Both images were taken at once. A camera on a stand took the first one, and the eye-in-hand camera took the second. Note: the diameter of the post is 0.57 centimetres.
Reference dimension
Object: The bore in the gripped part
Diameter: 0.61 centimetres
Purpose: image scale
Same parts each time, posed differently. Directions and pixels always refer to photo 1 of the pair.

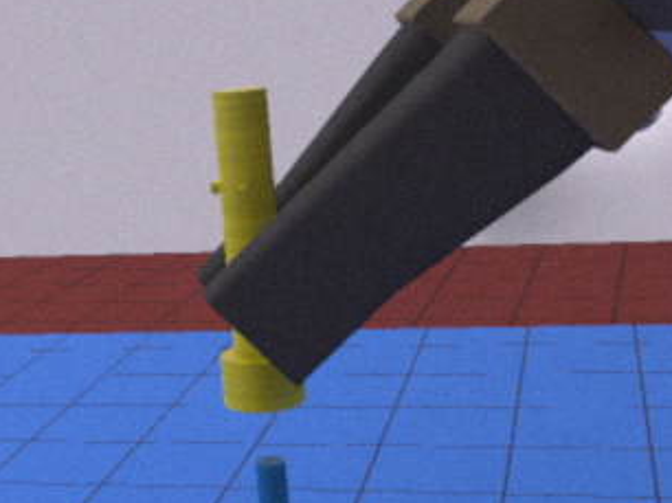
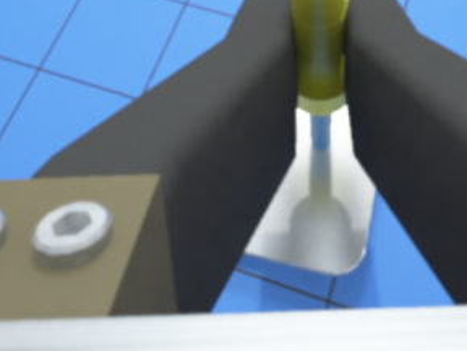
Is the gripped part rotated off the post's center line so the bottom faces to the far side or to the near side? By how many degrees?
0°
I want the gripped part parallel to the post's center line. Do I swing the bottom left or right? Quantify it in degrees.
0°
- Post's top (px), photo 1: (270, 461)
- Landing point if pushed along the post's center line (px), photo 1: (270, 461)

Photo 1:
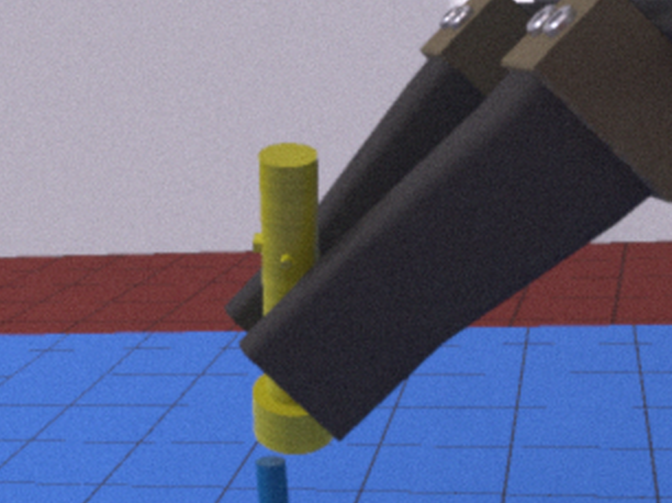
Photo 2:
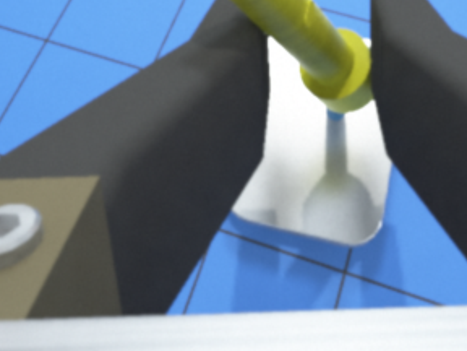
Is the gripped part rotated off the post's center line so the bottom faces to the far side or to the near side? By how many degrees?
20° to the far side
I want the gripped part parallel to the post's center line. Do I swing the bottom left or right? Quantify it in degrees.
2° right
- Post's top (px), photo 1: (270, 461)
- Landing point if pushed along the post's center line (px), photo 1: (296, 455)

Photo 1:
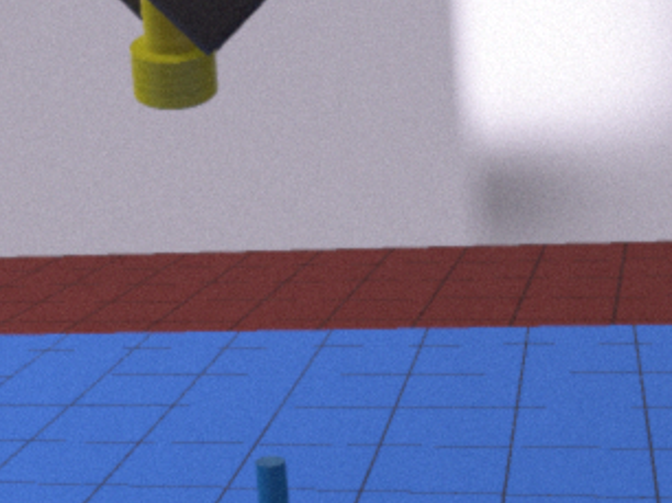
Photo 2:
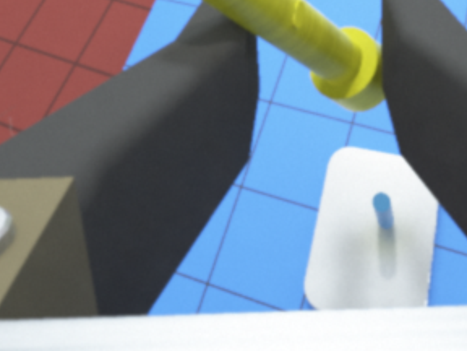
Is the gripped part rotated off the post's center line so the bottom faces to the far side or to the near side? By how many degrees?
22° to the far side
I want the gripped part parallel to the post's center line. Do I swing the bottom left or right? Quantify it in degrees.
2° right
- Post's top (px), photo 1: (270, 461)
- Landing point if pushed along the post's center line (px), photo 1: (210, 466)

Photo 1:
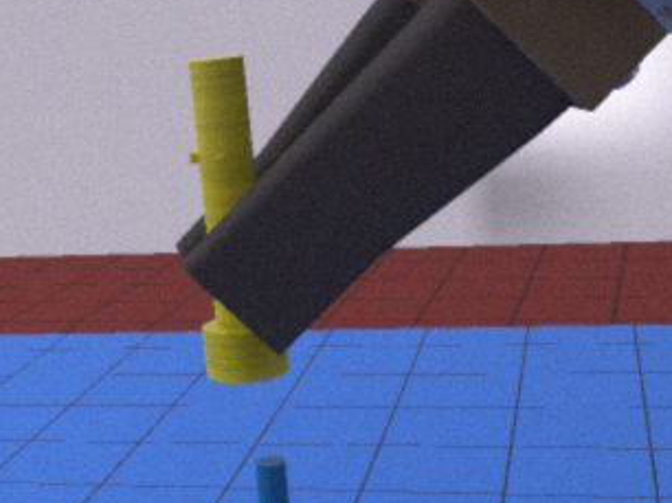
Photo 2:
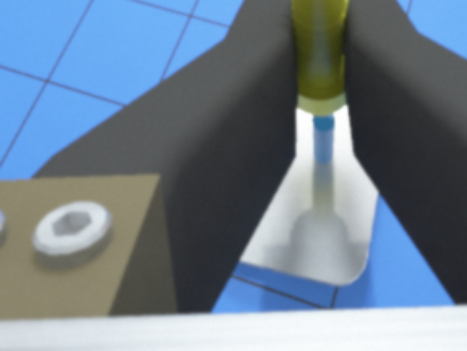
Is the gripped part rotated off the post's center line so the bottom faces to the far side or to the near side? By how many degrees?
0°
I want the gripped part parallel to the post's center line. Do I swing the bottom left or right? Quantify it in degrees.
1° left
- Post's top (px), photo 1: (270, 461)
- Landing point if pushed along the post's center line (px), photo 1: (256, 463)

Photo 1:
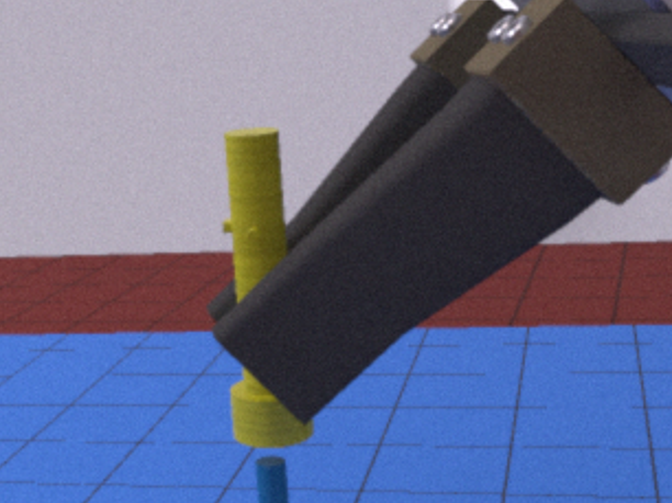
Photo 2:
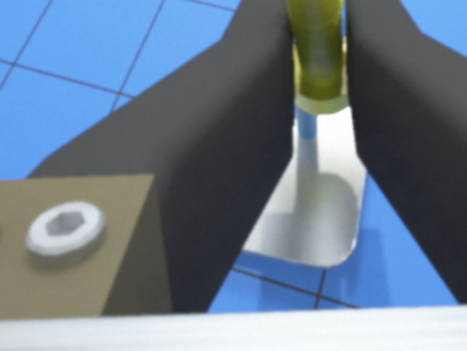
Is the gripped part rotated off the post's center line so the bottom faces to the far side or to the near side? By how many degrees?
3° to the far side
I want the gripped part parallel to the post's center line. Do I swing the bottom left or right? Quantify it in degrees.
0°
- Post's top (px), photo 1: (270, 461)
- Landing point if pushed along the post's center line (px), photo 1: (275, 453)

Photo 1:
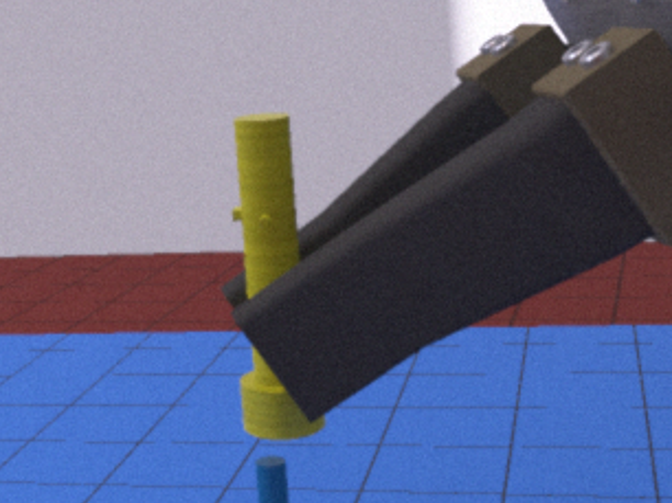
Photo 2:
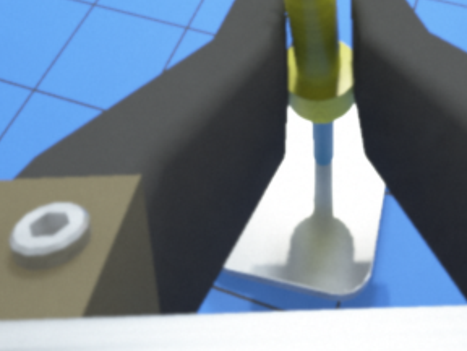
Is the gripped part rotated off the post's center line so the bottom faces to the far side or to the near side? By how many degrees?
3° to the far side
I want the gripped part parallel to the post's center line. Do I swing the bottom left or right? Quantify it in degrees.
0°
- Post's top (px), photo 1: (270, 461)
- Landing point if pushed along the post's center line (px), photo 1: (287, 459)
